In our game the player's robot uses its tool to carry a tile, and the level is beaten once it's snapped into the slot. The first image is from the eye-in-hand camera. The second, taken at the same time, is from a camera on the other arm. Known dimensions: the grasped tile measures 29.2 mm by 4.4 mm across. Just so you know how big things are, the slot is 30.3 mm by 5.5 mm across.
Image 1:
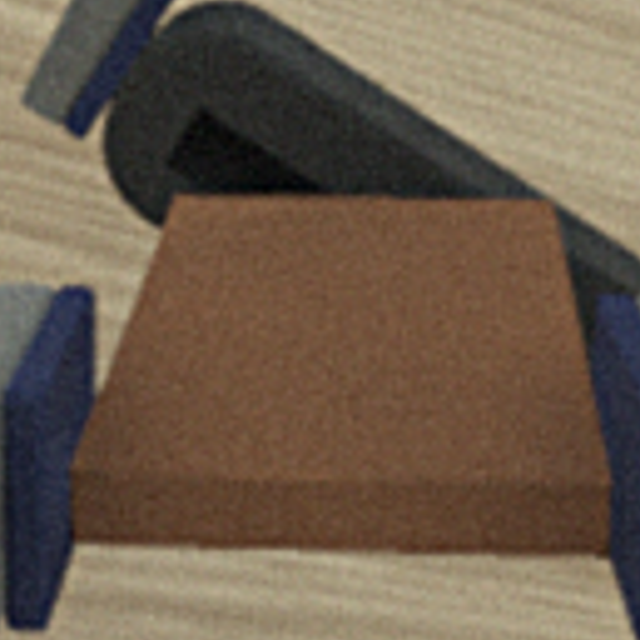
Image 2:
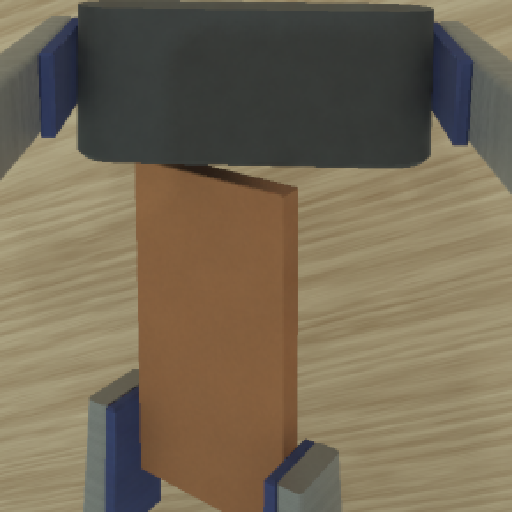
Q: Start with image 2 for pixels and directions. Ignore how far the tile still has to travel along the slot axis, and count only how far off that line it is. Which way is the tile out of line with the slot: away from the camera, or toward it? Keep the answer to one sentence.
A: It is out of line toward the camera.
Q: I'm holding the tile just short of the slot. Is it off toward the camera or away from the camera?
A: It's off toward the camera.
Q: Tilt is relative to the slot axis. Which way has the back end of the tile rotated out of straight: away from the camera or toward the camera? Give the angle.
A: Away from the camera, 4°
